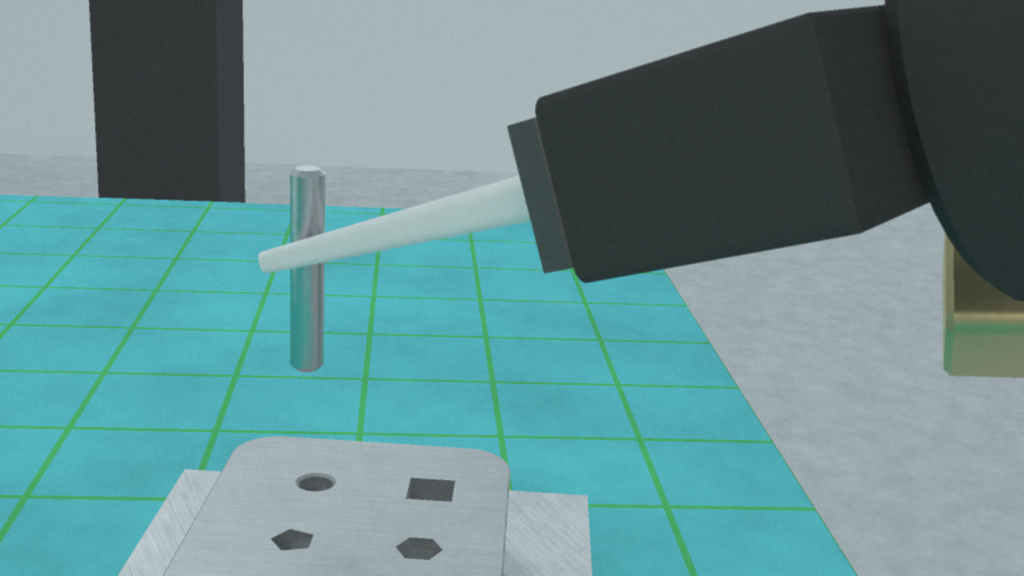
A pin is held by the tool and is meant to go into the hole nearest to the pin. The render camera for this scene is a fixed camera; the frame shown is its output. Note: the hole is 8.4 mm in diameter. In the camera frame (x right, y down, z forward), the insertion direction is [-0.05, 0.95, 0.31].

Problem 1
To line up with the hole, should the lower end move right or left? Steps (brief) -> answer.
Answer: Lower end at (306, 368), hole at (315, 481)
Gap along the axis ≈ 30.5 mm
Pushed straight in, it lands at (306, 484)
Its miss has a component of 9.4 px left
Scale that way ≈ 4.17 px/mm
Offset = 9.4 / 4.17 = 2.3 mm
Answer: Right
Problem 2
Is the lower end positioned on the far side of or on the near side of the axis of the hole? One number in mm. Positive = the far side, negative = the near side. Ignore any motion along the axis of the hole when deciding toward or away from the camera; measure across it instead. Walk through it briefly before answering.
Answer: Lower end at (306, 368), hole at (315, 481)
Gap along the axis ≈ 30.5 mm
Pushed straight in, it lands at (306, 484)
Its miss has a component of 2.8 px to the near side
Scale that way ≈ 1.92 px/mm
Offset = 2.8 / 1.92 = 1.5 mm
Answer: -1.5
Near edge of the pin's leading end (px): (306, 372)
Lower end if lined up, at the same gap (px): (316, 365)
